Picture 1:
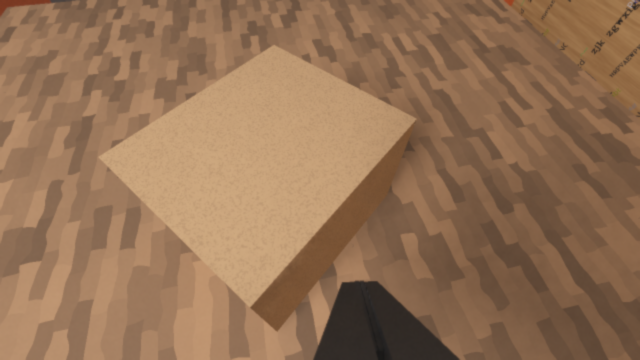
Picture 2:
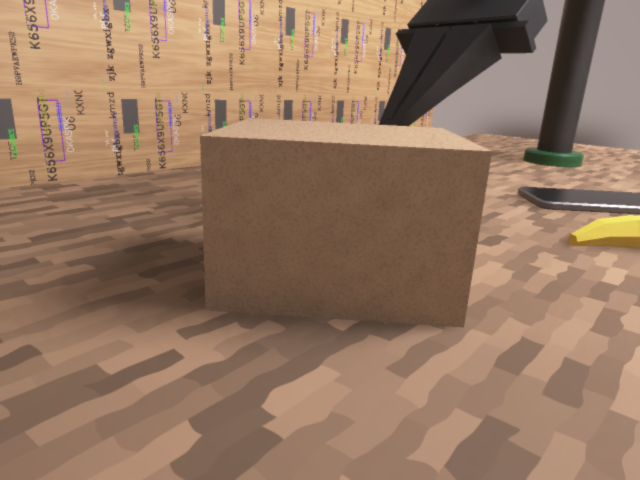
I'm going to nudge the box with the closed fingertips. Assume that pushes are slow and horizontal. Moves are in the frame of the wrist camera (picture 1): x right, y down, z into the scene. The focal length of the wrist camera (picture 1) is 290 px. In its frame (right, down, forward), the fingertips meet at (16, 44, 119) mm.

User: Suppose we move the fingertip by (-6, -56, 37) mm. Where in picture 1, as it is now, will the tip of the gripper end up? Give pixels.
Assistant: (338, 158)

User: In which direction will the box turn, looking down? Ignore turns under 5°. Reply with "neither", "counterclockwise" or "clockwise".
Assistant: counterclockwise
